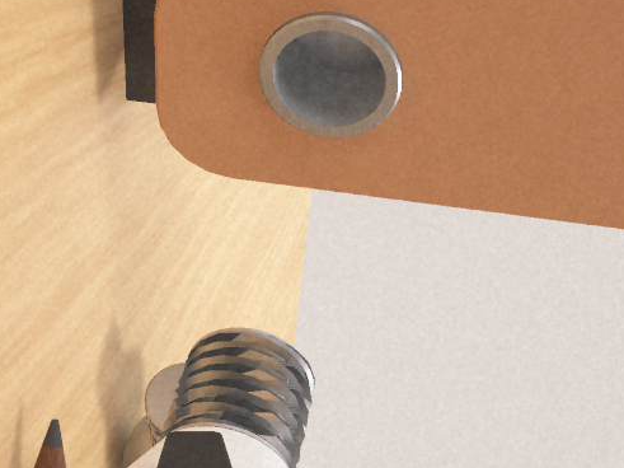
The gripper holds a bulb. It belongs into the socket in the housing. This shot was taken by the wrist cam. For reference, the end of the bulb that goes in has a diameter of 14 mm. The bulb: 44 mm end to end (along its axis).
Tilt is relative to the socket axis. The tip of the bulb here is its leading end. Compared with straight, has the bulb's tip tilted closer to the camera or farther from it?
Closer to the camera.
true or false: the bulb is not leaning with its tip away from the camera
true
